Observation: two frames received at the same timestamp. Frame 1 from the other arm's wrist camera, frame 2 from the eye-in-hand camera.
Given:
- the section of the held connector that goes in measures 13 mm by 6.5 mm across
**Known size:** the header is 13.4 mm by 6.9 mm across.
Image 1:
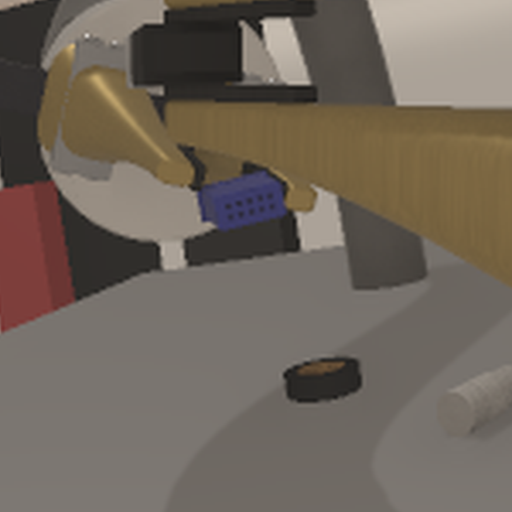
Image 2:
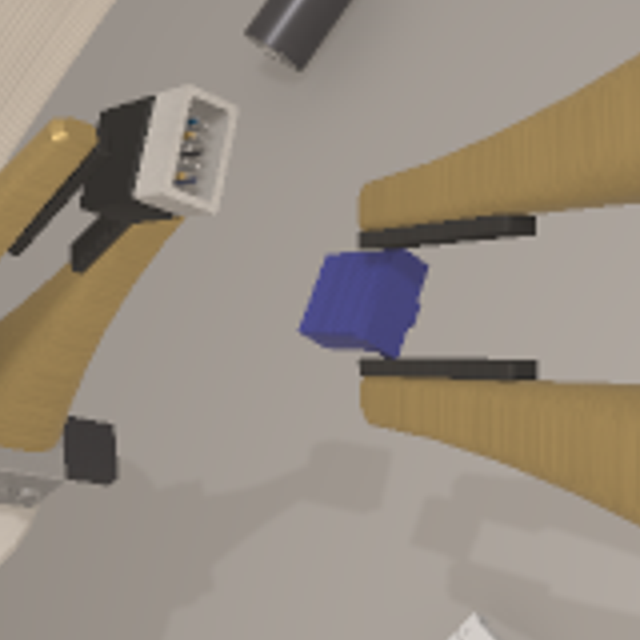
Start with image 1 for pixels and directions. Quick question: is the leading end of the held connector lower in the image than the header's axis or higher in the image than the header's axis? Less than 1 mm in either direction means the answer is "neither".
Lower
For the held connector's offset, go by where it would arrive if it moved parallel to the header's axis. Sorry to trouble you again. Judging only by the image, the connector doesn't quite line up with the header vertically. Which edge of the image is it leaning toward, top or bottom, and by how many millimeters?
Bottom, 26.4 mm
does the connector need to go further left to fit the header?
yes
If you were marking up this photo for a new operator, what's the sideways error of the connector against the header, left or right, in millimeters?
Right, 15.3 mm
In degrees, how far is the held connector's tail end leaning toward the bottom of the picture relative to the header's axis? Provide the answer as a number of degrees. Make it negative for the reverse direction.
-2
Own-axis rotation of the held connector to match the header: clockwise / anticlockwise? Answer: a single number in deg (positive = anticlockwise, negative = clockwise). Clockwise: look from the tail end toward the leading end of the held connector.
11
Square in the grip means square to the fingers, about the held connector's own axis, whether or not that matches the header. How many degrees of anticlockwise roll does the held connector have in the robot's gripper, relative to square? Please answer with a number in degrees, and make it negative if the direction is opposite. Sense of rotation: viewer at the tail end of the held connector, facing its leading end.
-25
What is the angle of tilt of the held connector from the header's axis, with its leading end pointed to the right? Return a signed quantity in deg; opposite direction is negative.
-1
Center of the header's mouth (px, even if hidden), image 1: (169,61)
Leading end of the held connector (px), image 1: (250,206)
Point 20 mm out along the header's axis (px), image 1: (153,66)
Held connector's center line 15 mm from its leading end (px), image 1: (233,196)
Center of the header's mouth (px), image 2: (201,148)
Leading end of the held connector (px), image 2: (326,301)
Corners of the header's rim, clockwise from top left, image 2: (191,94), (230,112), (211,202), (171,187)
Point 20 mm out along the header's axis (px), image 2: (299,128)
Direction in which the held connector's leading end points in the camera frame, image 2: [-0.62, -0.04, 0.79]
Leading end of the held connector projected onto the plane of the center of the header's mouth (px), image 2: (324,301)
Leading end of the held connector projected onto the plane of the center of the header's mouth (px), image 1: (251,206)
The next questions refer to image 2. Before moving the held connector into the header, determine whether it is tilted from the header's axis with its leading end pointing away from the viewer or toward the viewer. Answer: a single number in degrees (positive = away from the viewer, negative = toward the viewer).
2
